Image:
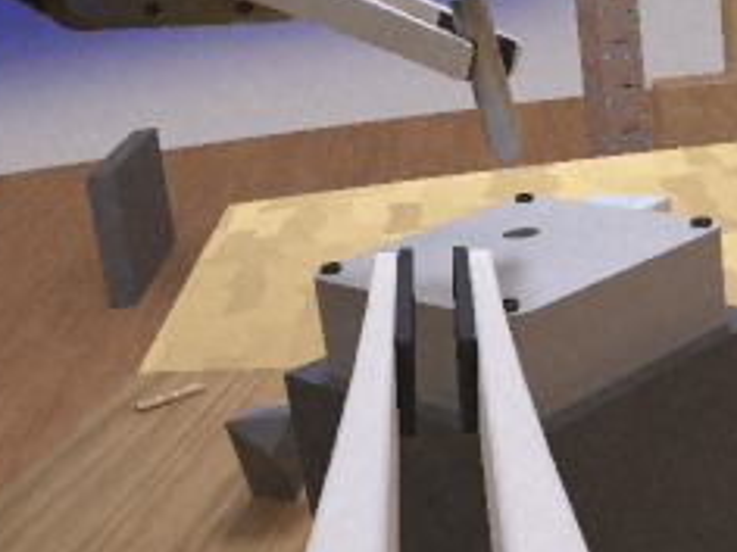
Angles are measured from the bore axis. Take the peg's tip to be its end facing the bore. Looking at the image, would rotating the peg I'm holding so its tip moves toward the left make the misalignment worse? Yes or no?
No
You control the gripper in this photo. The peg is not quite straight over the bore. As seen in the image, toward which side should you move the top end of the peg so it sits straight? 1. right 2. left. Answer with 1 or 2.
1
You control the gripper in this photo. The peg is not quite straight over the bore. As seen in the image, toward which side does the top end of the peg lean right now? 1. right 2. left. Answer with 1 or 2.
2
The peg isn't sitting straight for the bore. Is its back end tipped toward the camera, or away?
Toward
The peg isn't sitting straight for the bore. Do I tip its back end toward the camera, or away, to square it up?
Away
